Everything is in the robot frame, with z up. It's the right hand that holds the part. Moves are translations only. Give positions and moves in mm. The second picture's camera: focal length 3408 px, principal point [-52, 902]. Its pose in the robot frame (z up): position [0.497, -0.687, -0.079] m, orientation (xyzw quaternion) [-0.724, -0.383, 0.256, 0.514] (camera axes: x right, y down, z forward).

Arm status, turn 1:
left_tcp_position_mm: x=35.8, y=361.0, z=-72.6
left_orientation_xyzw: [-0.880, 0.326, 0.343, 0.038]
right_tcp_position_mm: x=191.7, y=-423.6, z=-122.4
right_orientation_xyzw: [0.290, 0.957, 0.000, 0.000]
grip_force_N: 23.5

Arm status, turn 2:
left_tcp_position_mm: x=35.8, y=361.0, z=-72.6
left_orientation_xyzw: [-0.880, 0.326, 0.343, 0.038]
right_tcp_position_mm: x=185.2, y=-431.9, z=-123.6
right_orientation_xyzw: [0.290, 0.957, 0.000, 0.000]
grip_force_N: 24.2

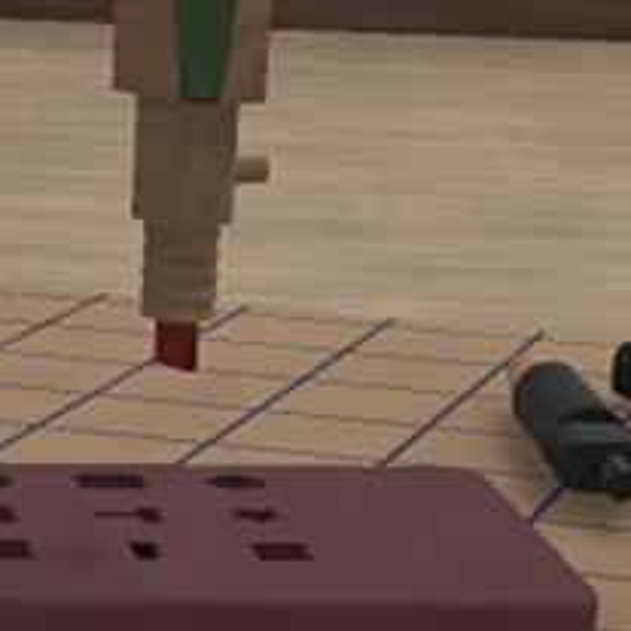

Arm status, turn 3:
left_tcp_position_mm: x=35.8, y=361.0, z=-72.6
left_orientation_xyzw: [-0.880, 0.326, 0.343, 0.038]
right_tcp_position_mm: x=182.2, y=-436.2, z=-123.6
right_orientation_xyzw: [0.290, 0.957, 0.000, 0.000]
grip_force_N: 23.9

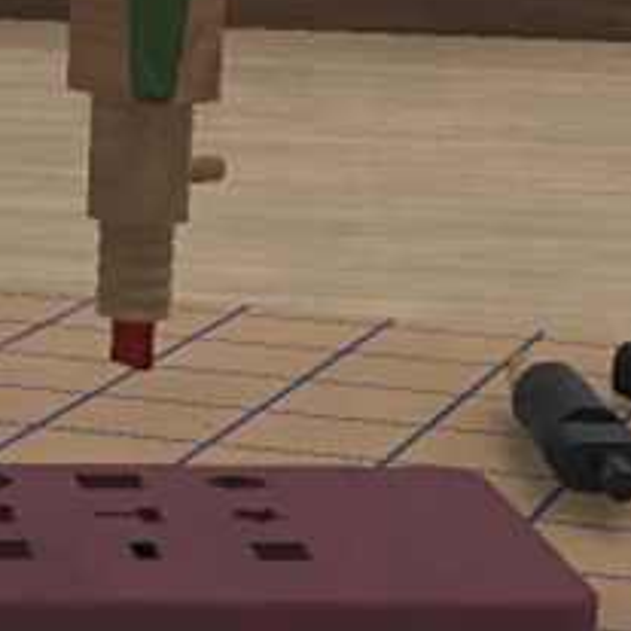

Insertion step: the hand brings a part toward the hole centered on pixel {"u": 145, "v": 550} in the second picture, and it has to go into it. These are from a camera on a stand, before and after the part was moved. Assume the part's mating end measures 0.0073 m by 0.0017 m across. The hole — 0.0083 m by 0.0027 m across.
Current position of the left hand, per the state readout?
x=35.8, y=361.0, z=-72.6
